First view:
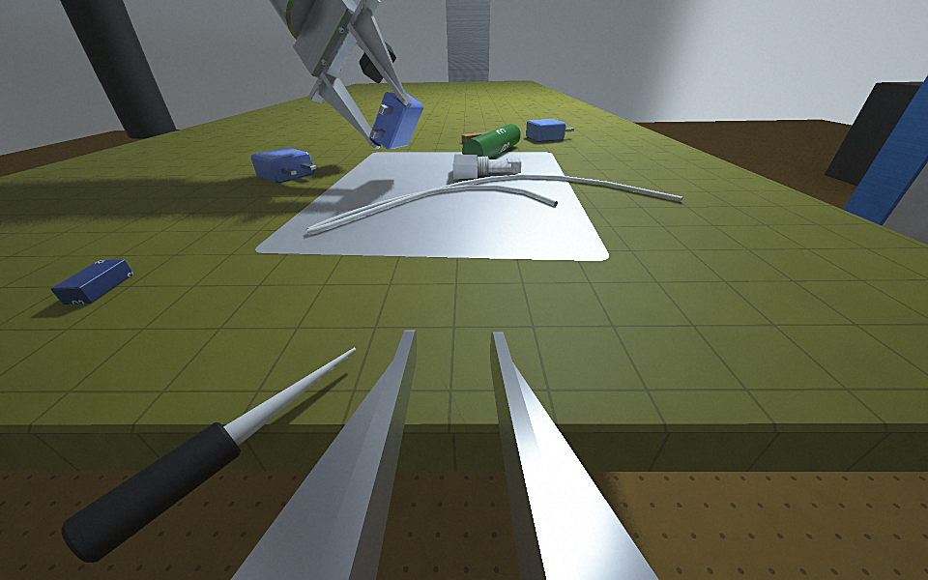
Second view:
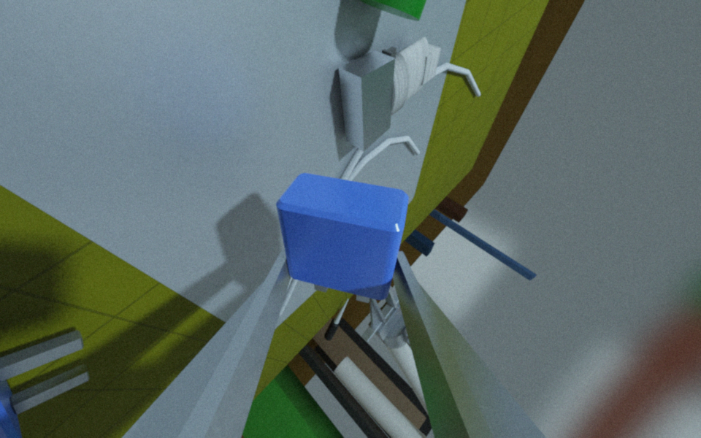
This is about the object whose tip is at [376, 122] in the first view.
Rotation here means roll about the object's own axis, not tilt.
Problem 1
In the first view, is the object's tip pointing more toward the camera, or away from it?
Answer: toward
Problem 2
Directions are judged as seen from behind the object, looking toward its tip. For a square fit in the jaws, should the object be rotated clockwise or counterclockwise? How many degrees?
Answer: counterclockwise, 15.0 degrees
